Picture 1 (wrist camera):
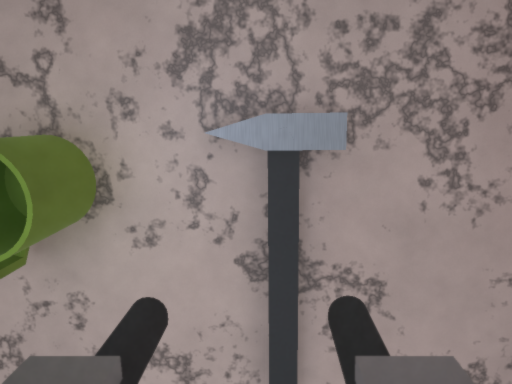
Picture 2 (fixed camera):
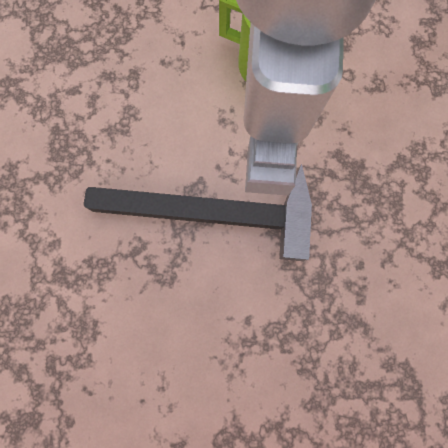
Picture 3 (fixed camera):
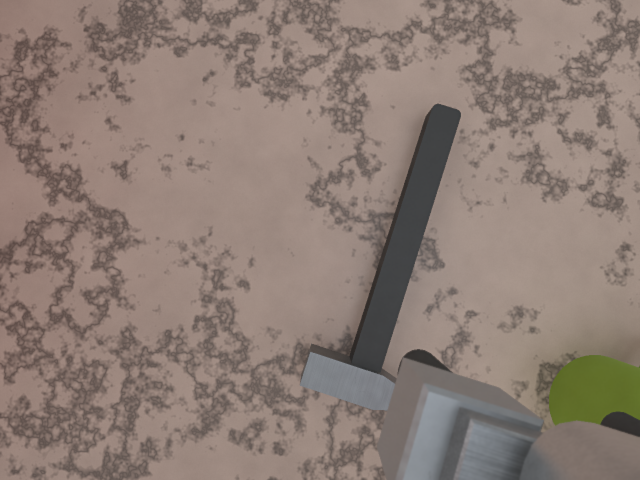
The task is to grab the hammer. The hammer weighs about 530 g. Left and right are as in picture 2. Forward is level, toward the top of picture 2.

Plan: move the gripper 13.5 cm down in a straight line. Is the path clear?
Yes
